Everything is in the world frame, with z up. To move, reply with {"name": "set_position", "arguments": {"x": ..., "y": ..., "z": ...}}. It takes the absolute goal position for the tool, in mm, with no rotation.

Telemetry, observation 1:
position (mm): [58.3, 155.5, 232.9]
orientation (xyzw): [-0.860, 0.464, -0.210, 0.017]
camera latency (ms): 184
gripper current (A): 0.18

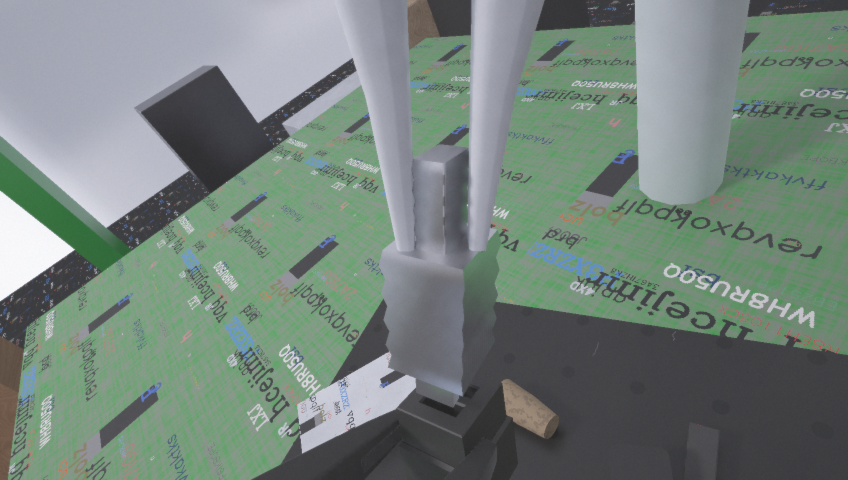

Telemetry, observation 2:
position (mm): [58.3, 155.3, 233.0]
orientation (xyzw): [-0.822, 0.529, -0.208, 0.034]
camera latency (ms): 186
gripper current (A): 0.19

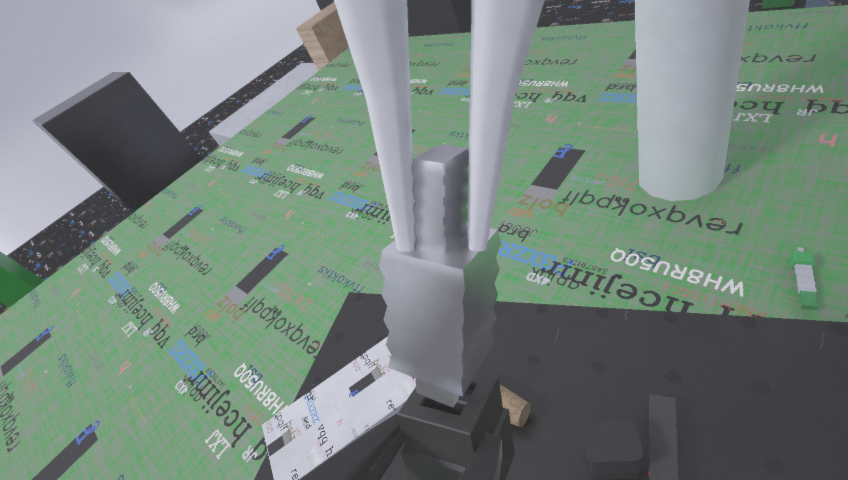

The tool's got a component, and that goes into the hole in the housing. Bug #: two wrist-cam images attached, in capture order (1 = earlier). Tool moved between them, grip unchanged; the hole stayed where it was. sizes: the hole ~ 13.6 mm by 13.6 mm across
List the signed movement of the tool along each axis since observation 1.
[0.0, -0.2, 0.1]
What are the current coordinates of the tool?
[58.3, 155.3, 233.0]
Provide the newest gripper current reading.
0.19 A
